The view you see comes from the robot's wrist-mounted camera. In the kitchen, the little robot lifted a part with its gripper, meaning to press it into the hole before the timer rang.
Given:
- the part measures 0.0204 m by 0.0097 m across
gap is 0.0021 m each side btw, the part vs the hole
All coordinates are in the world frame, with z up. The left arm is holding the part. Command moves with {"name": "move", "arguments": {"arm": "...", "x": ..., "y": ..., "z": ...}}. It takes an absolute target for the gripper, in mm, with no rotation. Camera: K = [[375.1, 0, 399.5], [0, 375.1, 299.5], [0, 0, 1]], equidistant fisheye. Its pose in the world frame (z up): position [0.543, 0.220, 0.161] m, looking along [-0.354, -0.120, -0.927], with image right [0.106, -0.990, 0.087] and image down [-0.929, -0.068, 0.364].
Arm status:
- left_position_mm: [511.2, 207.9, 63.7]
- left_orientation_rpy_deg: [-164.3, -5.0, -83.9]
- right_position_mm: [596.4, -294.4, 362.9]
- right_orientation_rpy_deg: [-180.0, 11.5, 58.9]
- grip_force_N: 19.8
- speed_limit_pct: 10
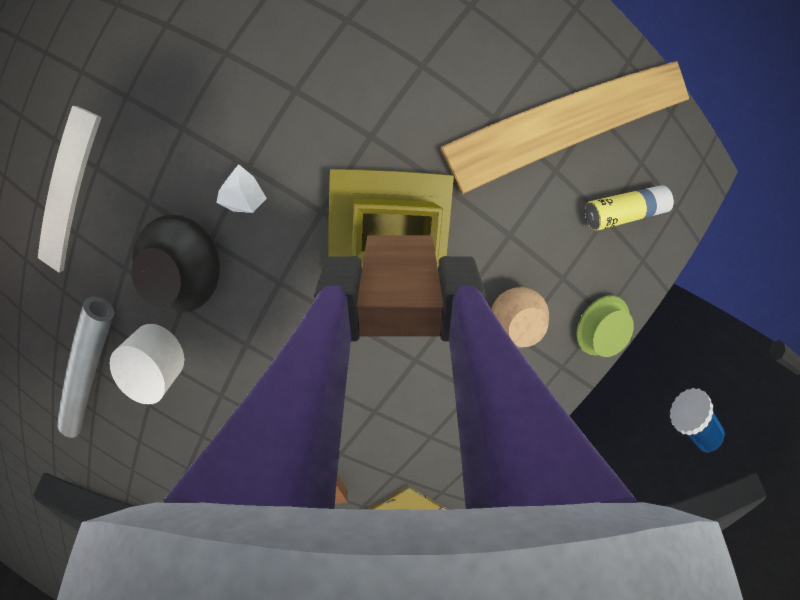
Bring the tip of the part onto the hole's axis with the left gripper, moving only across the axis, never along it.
{"name": "move", "arguments": {"arm": "left", "x": 513.1, "y": 207.9, "z": 63.7}}
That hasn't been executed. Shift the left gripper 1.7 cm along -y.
{"name": "move", "arguments": {"arm": "left", "x": 511.2, "y": 190.9, "z": 63.7}}
